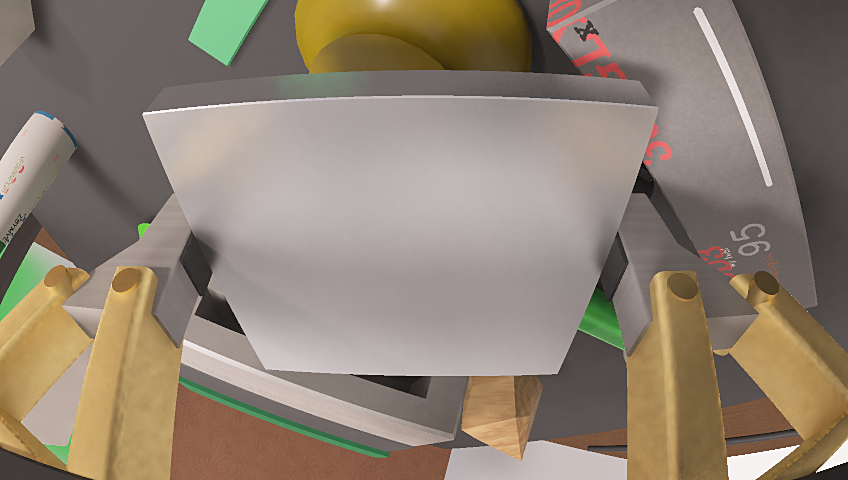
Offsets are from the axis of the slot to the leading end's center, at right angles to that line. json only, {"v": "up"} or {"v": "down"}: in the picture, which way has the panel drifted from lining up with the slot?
{"v": "down"}
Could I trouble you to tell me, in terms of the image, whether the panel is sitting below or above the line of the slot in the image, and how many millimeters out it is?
Below, 8 mm
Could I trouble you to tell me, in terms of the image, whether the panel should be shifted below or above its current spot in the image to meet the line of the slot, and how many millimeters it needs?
Above, 8 mm
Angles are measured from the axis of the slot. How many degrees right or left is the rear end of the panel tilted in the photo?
15.0° left.
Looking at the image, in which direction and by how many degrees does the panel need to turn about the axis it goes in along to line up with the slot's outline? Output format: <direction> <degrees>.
clockwise 11.7
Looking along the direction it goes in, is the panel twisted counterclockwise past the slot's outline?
Yes.
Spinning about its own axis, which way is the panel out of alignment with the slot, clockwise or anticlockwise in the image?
It's out anticlockwise.
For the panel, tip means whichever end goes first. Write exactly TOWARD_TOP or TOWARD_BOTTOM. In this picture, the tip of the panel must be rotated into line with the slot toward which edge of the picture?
TOWARD_TOP
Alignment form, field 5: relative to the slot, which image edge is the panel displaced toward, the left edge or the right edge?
Right edge
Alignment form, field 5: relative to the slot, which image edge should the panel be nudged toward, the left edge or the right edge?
Left edge
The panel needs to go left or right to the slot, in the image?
Left
